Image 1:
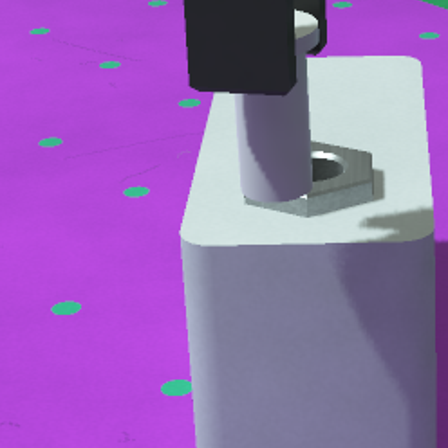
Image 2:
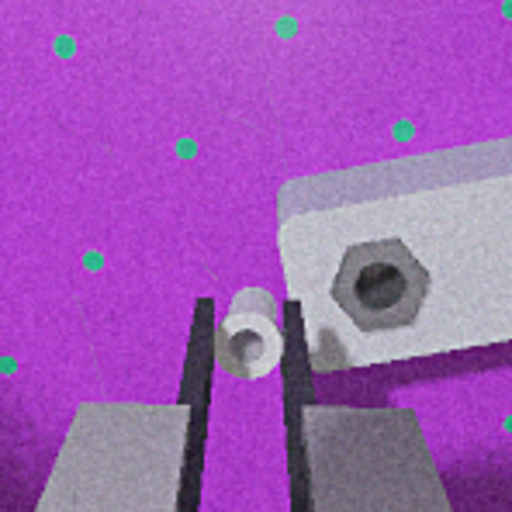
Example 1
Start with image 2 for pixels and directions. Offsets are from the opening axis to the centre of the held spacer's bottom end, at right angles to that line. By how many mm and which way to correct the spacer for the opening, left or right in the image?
25 mm right

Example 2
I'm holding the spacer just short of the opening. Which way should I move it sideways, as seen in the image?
Right.

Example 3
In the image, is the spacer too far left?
Yes
